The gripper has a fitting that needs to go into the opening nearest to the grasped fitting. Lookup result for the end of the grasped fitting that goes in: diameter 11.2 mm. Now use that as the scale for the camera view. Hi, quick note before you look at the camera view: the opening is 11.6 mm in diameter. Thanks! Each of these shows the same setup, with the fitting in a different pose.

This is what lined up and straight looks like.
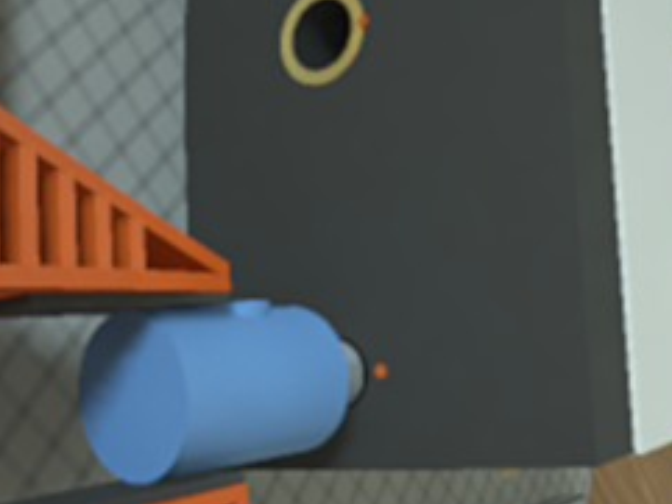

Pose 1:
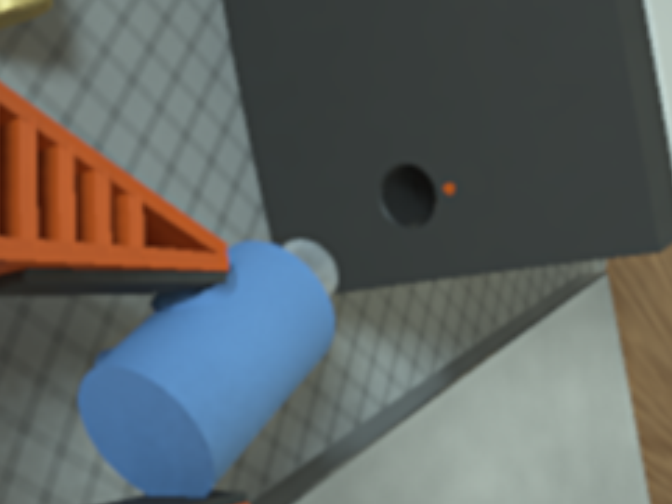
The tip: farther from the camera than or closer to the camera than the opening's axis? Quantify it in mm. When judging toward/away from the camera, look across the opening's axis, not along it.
6.3 mm farther
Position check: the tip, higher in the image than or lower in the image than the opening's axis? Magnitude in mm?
6.0 mm lower
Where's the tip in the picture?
(309, 269)
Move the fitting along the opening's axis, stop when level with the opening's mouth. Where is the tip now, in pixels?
(391, 236)

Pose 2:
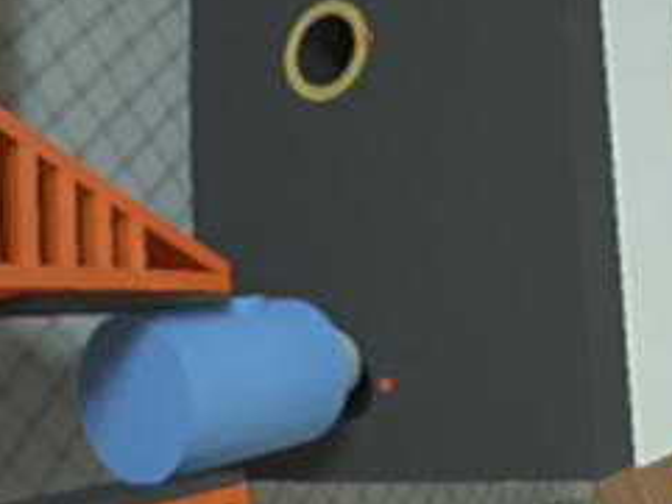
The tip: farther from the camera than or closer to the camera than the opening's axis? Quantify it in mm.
0.4 mm closer
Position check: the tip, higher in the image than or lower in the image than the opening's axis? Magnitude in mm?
4.2 mm higher
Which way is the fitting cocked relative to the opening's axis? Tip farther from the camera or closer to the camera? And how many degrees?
1° farther
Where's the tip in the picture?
(334, 362)
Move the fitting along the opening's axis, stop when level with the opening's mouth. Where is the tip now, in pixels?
(341, 362)
